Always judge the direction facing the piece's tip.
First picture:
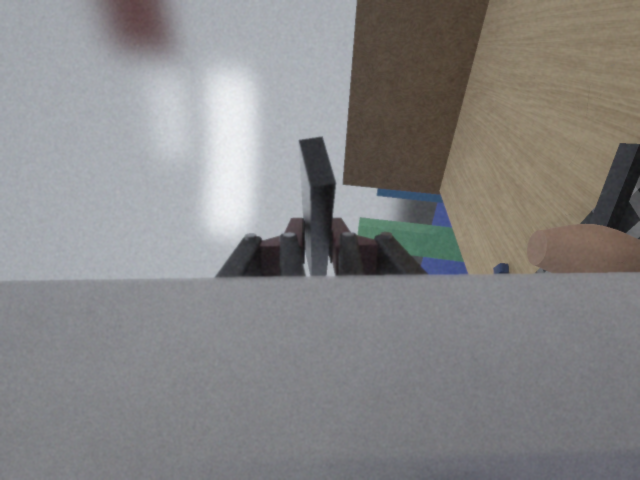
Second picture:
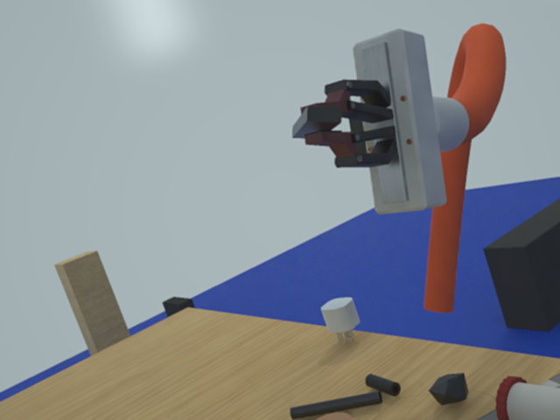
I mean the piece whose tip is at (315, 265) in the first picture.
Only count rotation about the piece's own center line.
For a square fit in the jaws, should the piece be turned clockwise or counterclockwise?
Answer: counterclockwise
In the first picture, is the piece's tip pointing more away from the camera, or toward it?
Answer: away
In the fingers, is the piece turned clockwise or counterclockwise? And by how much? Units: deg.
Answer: clockwise, 11°
